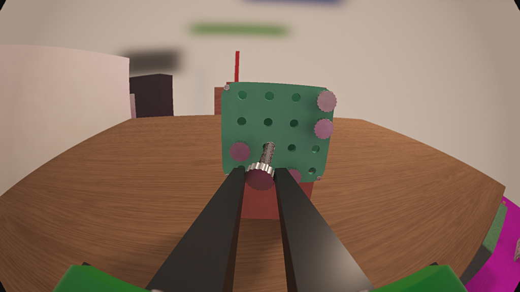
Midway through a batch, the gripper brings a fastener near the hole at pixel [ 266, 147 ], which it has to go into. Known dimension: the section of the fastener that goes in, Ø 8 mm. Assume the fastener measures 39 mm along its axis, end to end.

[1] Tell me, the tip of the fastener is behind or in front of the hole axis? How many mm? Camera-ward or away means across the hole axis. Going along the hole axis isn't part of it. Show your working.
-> Tip at [270, 145], hole at [266, 147]
Gap along the axis ≈ 34.7 mm
Pushed straight in, it lands at [268, 134]
Its miss has a component of 12.9 px toward the viewer
Scale that way ≈ 0.98 px/mm
Offset = 12.9 / 0.98 = 13.2 mm
Answer: In front, 13.2 mm
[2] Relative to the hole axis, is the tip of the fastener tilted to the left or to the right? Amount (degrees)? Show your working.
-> Tip at [270, 145]
30 mm back along its center line: [262, 170]
If it were straight, that would be at [272, 161]
The difference has a component of 12.1 px to the left
At about 1.56 px/mm, that's 12.1 / 1.56 = 7.8 mm
Its tail end leans asin(7.8 / 30) = 15° that way, so its tip points to the right
Answer: Right, 15°
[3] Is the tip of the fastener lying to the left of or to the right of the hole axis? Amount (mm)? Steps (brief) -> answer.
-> Tip at [270, 145], hole at [266, 147]
Gap along the axis ≈ 34.7 mm
Pushed straight in, it lands at [268, 134]
Its miss has a component of 3.3 px to the right
Scale that way ≈ 1.03 px/mm
Offset = 3.3 / 1.03 = 3.2 mm
Answer: Right, 3.2 mm
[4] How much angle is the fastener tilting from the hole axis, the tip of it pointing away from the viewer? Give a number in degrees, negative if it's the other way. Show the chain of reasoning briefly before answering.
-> Tip at [270, 145]
30 mm back along its center line: [262, 170]
If it were straight, that would be at [272, 161]
The difference has a component of 9.3 px away from the viewer
At about 1.41 px/mm, that's 9.3 / 1.41 = 6.6 mm
Its tail end leans asin(6.6 / 30) = 13° that way, so its tip points toward the viewer
Answer: -13
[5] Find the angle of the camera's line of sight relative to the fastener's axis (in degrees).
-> 35°
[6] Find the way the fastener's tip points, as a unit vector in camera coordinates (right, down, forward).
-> [0.22, -0.55, 0.81]
